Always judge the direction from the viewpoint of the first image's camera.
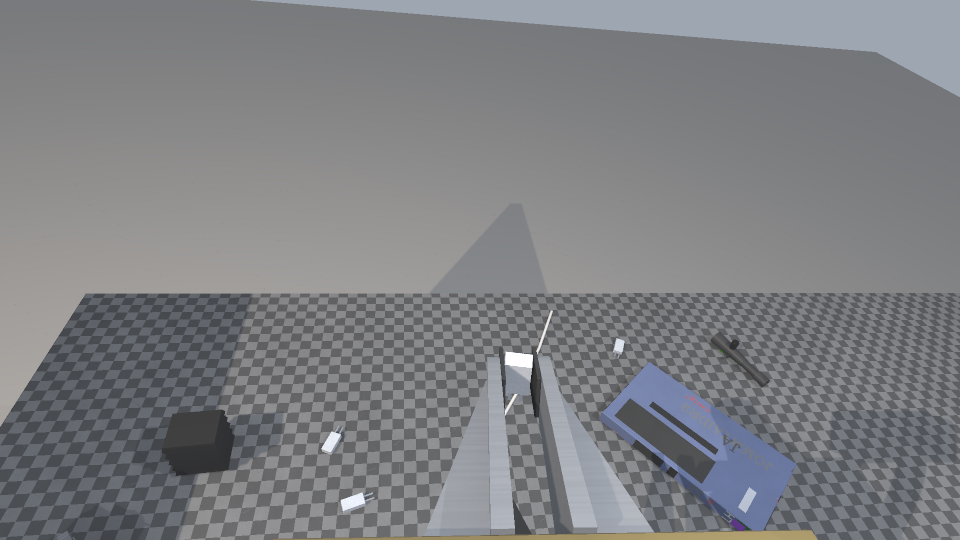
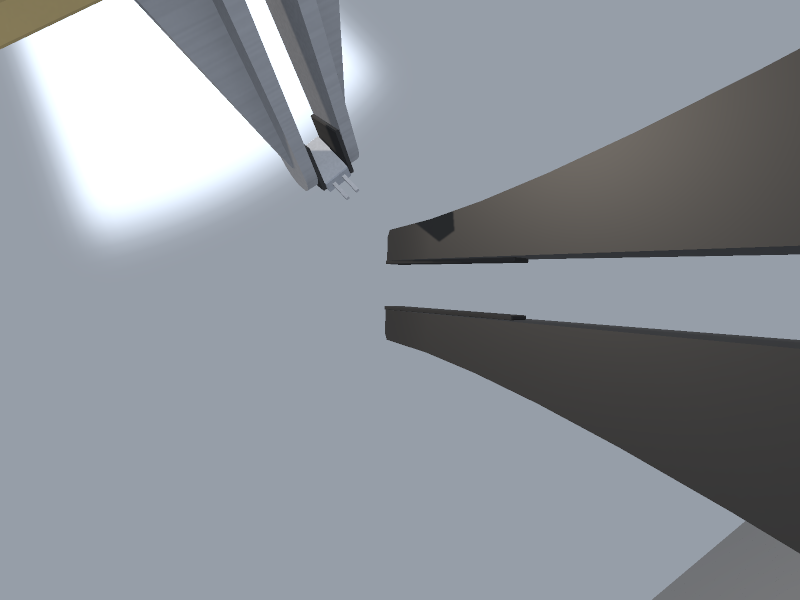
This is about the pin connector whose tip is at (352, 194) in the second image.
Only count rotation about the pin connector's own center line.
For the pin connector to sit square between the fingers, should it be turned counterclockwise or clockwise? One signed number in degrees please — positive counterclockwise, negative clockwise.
9
